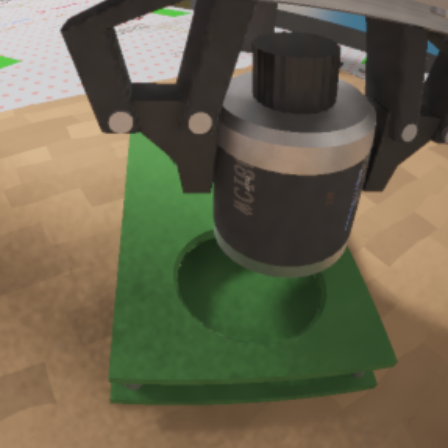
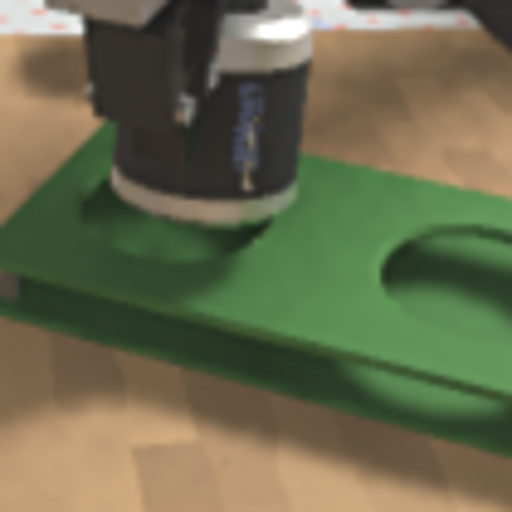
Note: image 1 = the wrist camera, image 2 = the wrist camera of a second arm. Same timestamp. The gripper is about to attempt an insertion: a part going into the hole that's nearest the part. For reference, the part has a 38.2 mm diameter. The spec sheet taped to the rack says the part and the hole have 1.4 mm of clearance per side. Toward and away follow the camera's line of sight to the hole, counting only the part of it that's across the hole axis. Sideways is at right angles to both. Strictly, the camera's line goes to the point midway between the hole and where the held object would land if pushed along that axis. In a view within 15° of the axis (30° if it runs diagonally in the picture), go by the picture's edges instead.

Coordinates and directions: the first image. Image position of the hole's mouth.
(252, 277)
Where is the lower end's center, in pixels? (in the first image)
(280, 230)
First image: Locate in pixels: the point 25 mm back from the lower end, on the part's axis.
(290, 153)
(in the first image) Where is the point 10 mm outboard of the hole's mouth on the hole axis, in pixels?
(260, 251)
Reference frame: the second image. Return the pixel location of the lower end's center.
(202, 193)
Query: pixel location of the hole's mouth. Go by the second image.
(175, 206)
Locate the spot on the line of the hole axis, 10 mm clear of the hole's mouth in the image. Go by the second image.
(177, 166)
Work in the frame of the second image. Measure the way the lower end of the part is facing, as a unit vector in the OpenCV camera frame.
[-0.08, 0.93, 0.36]
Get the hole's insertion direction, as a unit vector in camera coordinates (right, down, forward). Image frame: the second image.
[-0.05, 0.87, 0.49]
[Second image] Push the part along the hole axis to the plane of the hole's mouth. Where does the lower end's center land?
(200, 233)
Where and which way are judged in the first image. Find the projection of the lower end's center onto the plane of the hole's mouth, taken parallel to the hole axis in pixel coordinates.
(272, 254)
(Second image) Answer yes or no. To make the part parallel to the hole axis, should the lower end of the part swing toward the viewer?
no
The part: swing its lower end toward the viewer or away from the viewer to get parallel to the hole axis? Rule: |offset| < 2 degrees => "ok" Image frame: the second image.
away
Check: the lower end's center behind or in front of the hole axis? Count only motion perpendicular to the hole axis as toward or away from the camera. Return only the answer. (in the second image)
in front
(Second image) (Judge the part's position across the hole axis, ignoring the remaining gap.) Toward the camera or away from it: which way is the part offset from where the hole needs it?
Toward
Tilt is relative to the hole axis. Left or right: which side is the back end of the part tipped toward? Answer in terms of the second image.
Right
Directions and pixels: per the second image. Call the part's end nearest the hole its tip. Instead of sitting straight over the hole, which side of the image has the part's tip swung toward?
Left
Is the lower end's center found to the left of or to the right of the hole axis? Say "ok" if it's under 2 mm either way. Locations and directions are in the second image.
right
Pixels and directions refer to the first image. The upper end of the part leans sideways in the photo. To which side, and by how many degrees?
Left, 7°
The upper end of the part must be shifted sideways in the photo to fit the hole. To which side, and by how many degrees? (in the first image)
Right, 7°
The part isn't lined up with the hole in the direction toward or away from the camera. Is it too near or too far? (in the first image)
Too far
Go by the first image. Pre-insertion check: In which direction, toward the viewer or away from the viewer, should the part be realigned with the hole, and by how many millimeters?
Toward the viewer, 11.5 mm
